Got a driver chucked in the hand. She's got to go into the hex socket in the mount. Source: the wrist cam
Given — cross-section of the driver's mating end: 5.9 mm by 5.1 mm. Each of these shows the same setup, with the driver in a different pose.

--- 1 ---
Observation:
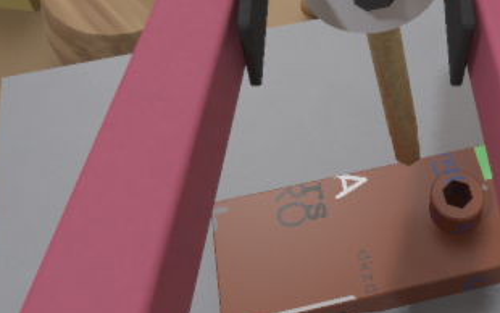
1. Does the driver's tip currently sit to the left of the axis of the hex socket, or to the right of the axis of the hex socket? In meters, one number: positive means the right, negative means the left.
-0.0110
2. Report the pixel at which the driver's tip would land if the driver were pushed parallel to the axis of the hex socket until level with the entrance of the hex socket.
(407, 174)

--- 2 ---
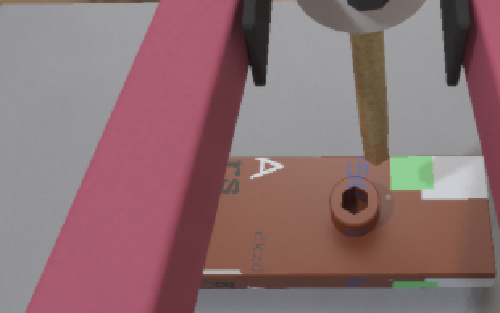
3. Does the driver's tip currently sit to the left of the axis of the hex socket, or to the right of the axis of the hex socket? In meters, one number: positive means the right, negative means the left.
+0.0050
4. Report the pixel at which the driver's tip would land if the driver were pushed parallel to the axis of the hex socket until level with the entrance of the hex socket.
(376, 187)

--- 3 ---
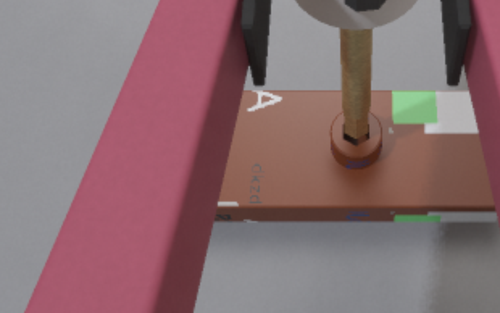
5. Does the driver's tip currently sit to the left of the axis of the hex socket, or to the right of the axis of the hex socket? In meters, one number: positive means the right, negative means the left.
0.0000
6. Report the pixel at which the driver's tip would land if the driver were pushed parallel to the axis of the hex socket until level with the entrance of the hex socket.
(356, 131)

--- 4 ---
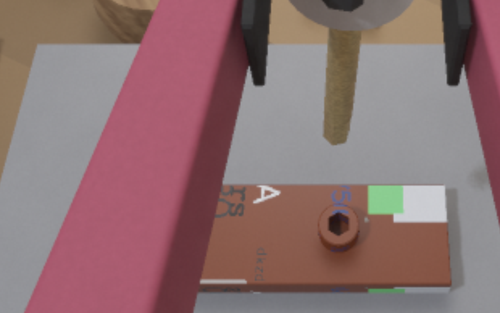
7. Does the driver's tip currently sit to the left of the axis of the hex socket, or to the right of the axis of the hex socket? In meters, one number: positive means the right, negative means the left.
+0.0005
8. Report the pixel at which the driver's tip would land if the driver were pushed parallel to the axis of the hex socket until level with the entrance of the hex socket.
(340, 228)

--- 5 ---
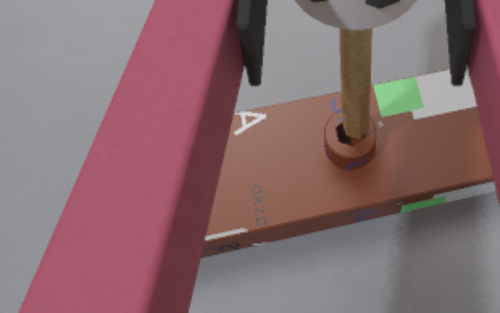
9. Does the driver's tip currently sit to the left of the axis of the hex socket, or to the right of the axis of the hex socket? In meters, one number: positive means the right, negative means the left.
+0.0012
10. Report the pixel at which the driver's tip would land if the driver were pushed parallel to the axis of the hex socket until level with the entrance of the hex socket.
(355, 130)

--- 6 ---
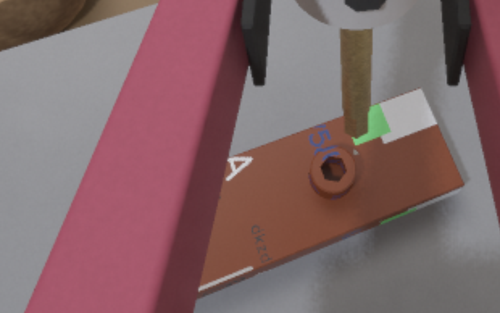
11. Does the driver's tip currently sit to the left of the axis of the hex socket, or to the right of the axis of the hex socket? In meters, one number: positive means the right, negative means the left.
+0.0030
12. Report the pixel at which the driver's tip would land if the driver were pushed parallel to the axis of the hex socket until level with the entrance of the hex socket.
(345, 162)

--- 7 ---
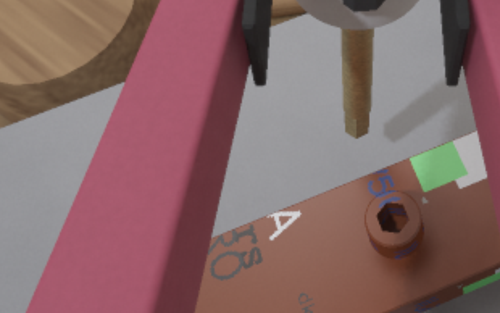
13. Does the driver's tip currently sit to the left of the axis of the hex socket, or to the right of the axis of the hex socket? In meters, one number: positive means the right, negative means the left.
-0.0021
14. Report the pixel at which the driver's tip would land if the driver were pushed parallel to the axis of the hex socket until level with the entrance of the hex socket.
(357, 127)
